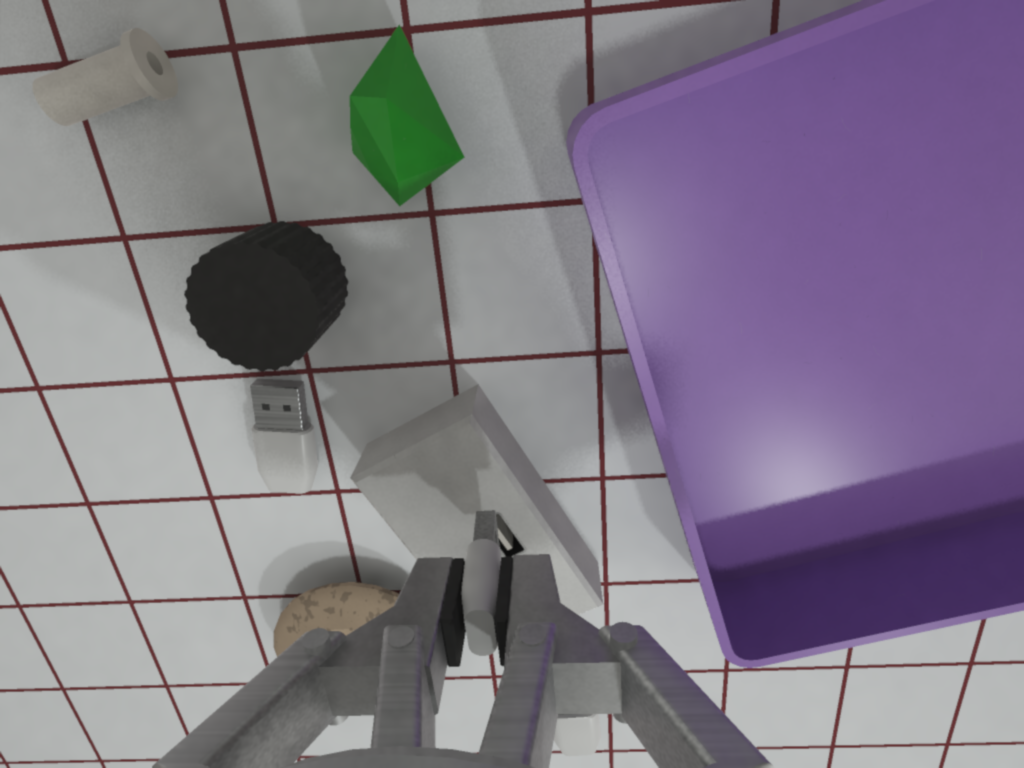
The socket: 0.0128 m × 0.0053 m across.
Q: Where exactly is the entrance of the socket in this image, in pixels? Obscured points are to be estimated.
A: (503, 536)

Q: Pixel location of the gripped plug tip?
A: (488, 531)

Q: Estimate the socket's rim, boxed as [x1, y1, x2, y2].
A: [480, 513, 525, 558]

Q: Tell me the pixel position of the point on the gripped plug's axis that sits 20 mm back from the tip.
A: (483, 593)

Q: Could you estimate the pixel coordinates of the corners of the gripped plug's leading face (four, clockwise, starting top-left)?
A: (475, 510), (495, 509), (500, 551), (481, 552)

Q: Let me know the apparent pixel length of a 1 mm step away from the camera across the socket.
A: 3.3

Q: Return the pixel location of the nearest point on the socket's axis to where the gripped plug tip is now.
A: (501, 555)

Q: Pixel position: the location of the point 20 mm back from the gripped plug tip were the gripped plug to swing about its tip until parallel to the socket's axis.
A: (481, 593)

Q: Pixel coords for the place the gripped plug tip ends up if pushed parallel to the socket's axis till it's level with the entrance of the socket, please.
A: (490, 512)

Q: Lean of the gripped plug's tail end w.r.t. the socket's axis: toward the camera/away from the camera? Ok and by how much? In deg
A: 0°

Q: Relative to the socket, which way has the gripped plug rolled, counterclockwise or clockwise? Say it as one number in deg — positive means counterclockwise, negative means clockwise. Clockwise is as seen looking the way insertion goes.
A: -26

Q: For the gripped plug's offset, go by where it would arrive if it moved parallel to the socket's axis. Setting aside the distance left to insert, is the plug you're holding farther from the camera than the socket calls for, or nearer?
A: Nearer

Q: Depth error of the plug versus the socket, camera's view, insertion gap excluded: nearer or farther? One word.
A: nearer

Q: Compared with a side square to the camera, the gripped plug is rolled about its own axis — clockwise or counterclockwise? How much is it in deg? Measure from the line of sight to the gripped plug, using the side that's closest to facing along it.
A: 9° counterclockwise
